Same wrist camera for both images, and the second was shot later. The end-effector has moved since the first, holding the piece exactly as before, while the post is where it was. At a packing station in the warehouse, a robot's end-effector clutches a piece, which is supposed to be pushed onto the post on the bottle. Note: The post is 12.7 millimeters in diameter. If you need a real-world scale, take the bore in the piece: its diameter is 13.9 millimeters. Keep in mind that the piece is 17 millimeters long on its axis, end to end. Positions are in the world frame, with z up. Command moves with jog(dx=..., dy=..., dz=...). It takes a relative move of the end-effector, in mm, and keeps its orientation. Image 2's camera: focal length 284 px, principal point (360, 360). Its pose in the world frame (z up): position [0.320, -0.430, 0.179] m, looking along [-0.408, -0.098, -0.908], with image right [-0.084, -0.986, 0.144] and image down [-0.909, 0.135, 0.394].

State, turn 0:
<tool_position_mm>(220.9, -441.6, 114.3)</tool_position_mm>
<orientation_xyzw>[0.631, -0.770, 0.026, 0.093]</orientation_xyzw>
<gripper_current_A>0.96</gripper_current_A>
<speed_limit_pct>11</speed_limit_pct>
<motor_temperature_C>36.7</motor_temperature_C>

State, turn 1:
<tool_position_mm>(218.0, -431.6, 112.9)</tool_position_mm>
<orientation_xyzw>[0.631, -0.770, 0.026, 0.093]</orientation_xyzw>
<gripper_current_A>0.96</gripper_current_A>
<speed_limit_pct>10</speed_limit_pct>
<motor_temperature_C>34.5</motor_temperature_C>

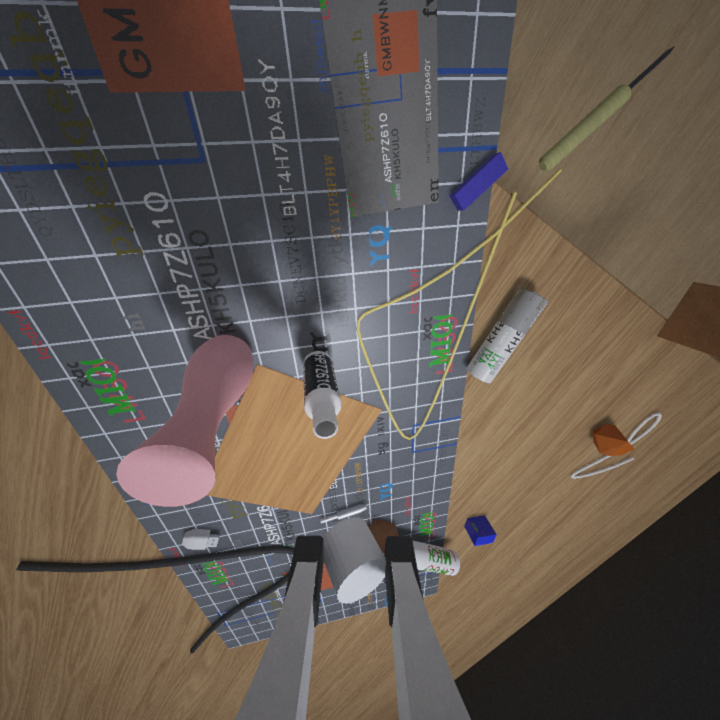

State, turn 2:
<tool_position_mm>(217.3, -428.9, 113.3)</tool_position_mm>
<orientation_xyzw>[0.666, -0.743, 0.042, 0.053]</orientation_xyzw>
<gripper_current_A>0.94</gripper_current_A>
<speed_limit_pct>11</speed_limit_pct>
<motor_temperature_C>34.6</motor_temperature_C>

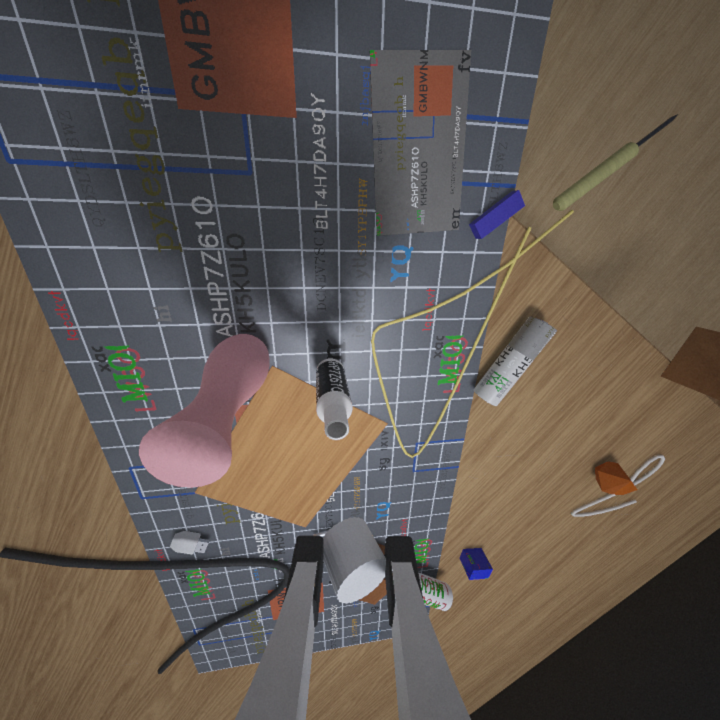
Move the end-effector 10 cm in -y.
jog(dx=0.0, dy=-100.0, dz=0.0)
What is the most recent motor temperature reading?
34.6 C
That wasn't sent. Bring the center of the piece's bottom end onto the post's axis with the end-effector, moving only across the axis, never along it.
jog(dx=13.3, dy=-2.5, dz=0.0)
